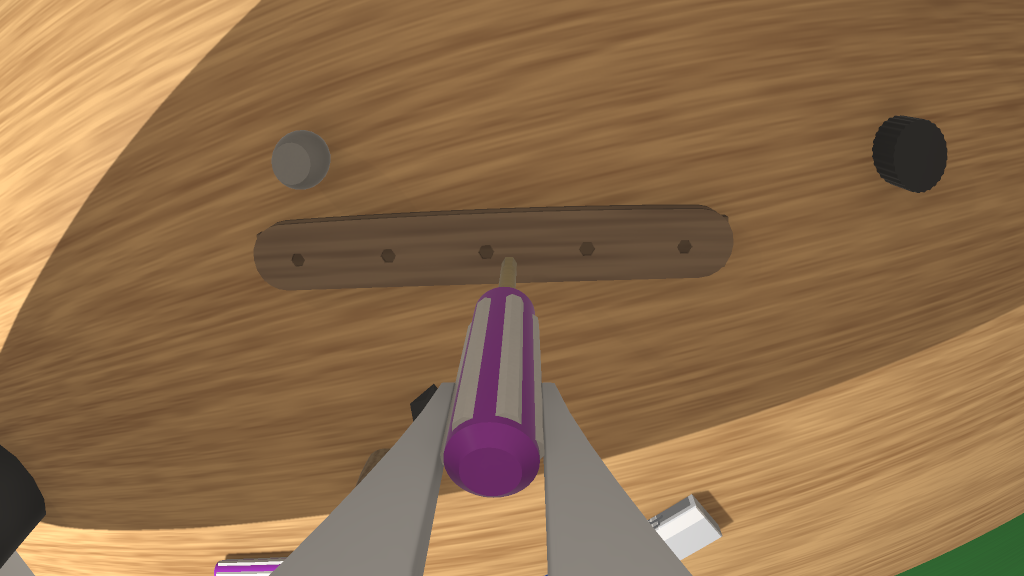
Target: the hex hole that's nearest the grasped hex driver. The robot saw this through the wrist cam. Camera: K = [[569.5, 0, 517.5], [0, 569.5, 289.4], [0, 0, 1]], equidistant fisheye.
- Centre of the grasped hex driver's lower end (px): (509, 263)
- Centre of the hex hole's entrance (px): (486, 252)
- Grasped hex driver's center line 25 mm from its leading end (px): (507, 288)
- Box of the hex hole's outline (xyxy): [478, 245, 493, 259]
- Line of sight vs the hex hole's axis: 17.2°
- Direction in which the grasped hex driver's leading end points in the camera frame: [0.01, -0.35, 0.94]
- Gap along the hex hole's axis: 6 mm
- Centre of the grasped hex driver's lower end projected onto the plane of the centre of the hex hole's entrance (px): (509, 258)
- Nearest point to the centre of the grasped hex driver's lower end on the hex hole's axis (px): (485, 257)

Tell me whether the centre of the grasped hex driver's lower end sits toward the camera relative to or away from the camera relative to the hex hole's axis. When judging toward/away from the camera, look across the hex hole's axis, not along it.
Away

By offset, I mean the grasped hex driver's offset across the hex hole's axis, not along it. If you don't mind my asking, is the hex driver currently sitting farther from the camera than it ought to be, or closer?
farther
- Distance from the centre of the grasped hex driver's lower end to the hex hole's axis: 9 mm
